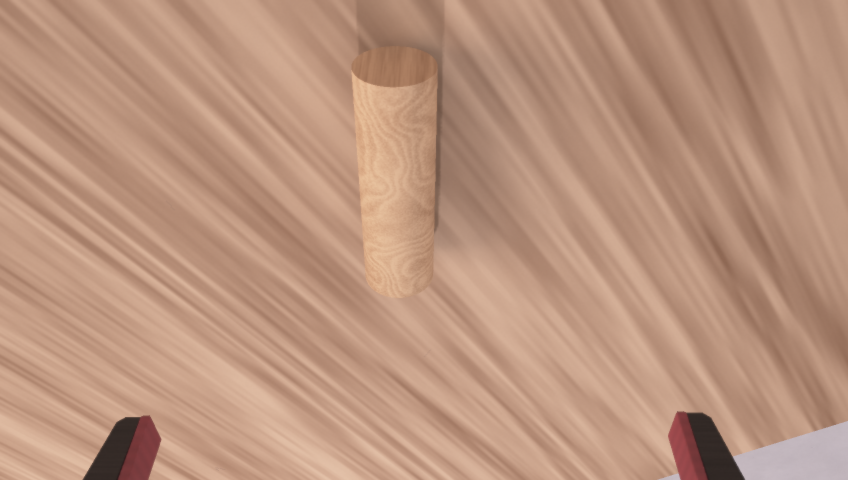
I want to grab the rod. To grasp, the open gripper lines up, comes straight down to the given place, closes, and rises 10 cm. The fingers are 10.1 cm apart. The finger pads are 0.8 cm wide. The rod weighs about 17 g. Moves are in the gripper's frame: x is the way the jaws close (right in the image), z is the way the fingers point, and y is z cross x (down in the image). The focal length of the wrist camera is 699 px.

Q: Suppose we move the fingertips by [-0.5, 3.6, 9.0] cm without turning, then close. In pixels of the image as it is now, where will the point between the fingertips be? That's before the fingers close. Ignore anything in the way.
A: [407, 249]

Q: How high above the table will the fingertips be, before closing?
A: 0.5 cm

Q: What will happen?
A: It's held firmly, and lifts cleanly.
